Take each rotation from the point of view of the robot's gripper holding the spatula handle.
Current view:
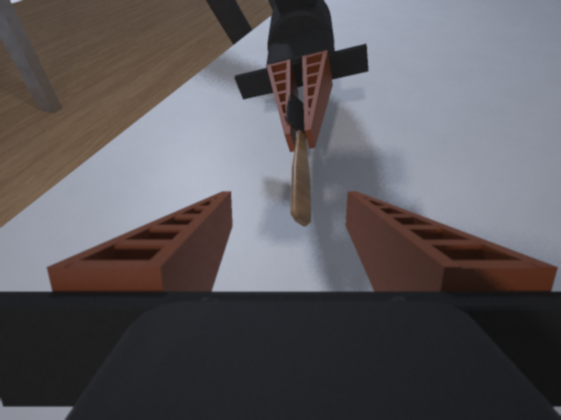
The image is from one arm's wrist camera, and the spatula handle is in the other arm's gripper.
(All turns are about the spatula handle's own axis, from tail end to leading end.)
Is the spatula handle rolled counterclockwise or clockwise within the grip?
Clockwise
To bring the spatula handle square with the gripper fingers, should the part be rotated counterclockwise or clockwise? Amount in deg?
Counterclockwise, 31°
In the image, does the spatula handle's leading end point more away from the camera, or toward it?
Toward
